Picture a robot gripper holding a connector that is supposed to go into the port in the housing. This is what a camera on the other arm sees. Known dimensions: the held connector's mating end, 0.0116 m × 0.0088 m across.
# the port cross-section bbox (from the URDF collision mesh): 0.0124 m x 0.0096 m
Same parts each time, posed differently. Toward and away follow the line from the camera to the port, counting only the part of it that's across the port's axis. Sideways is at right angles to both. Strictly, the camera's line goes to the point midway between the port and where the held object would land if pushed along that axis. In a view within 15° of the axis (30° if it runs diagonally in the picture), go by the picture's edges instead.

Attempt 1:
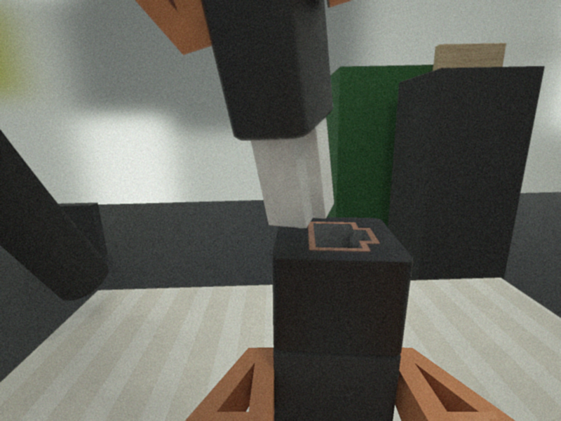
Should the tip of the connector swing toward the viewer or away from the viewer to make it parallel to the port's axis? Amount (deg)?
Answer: 14 degrees toward

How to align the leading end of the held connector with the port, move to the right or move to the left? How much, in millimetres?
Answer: 6 mm right
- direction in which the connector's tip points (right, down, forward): [0.16, 0.86, 0.48]

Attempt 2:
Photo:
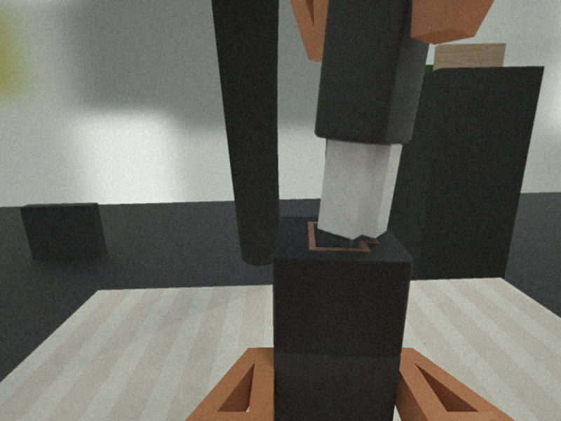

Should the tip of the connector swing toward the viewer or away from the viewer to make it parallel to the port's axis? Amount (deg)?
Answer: 0 degrees

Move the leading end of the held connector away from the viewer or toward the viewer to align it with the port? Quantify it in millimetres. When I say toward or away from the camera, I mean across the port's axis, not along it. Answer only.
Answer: 1 mm toward

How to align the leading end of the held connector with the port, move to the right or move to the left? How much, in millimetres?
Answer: 3 mm left
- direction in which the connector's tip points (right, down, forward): [-0.08, 0.95, 0.29]

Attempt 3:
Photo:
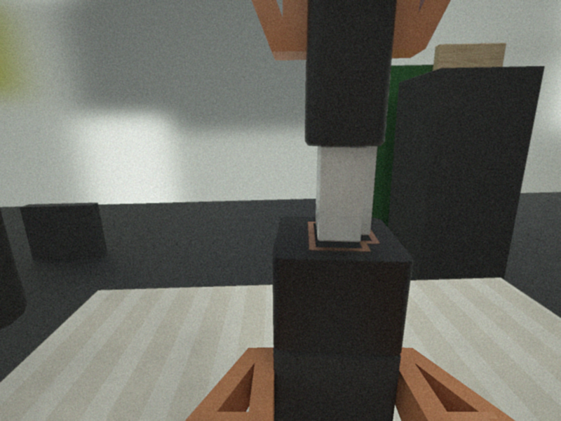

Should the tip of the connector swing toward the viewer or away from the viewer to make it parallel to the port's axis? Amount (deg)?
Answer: 0 degrees

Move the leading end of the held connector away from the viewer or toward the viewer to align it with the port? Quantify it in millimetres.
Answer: 0 mm

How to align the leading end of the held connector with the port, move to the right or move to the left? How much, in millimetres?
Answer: 0 mm
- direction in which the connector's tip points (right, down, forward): [0.00, 0.96, 0.27]

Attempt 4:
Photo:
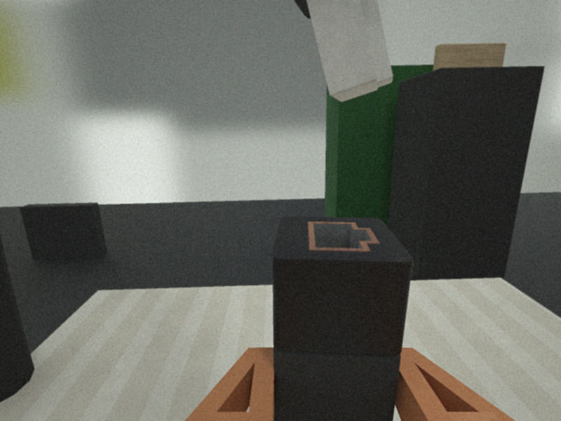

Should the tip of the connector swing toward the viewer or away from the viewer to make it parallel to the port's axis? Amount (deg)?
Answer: 2 degrees away

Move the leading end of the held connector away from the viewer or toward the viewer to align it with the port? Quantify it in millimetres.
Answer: 1 mm toward

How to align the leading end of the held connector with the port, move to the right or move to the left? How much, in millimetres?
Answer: 2 mm left
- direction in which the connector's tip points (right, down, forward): [0.28, 0.95, 0.17]

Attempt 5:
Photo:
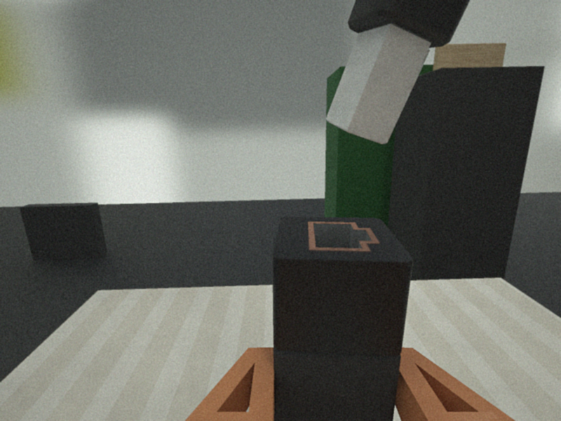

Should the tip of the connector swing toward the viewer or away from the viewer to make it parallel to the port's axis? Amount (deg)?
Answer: 2 degrees toward

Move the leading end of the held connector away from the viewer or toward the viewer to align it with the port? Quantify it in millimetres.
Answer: 3 mm toward

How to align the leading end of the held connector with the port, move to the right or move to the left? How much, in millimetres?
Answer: 2 mm left
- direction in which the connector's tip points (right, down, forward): [-0.32, 0.88, 0.35]

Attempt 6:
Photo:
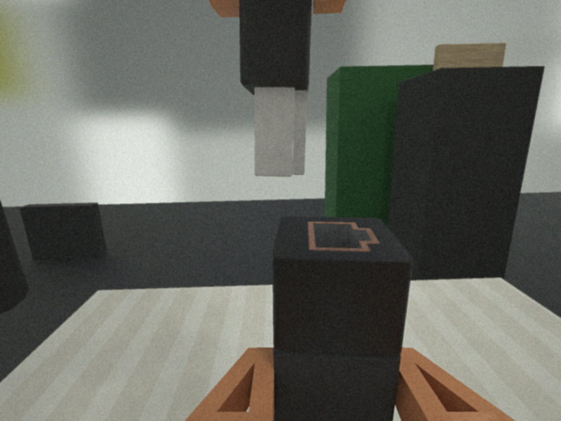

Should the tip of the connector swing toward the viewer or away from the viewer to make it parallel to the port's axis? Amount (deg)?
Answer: 2 degrees away

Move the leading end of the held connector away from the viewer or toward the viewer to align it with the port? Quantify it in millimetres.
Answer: 7 mm toward

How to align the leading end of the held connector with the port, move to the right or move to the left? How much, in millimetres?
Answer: 11 mm right
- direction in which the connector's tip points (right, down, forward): [-0.02, 0.97, 0.23]

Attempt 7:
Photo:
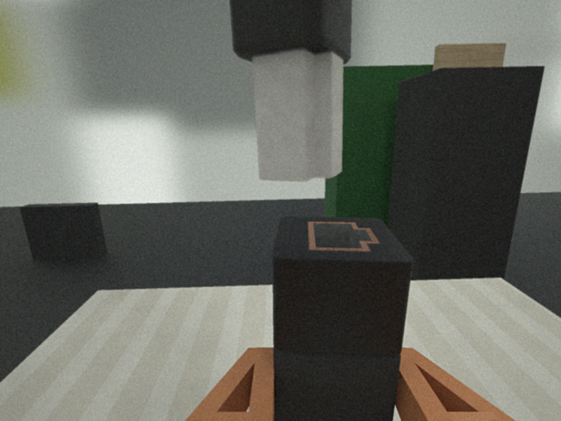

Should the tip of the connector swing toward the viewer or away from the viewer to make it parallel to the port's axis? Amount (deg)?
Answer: 1 degree away

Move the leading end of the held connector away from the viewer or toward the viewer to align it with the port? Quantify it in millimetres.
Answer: 9 mm away

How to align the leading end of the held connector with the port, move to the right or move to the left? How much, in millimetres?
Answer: 6 mm right
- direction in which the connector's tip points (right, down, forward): [0.04, 0.97, 0.26]

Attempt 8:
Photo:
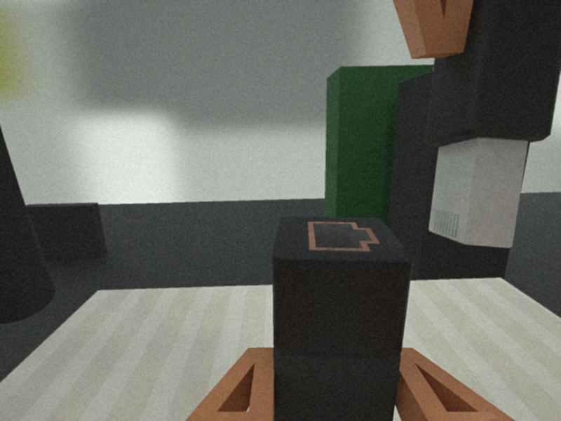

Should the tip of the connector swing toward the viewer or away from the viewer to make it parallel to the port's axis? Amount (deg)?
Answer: 11 degrees away

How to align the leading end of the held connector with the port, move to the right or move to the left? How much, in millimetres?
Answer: 20 mm left
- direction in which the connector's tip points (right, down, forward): [-0.07, 0.99, 0.10]
